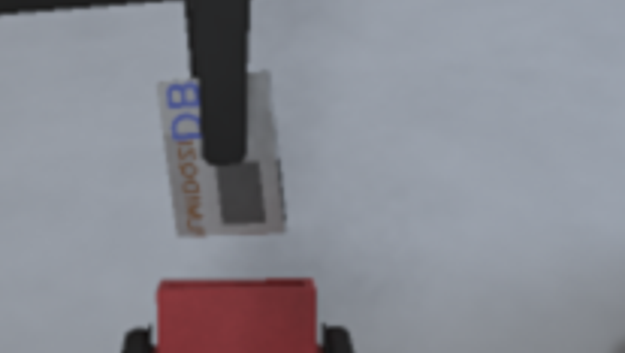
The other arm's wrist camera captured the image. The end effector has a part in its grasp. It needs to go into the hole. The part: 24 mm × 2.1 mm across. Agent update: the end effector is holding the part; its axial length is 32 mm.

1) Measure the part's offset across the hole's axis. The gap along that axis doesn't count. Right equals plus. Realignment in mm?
1 mm
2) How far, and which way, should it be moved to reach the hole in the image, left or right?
1 mm right
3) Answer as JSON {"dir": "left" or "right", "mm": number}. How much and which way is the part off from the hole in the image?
{"dir": "left", "mm": 1}
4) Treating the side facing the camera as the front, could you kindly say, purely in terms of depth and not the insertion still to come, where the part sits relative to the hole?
Behind it
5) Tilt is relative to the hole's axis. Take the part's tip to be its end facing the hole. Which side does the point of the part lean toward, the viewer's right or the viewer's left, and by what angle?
The viewer's right, 6°
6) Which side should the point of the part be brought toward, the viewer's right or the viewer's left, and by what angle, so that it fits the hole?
The viewer's left, 6°
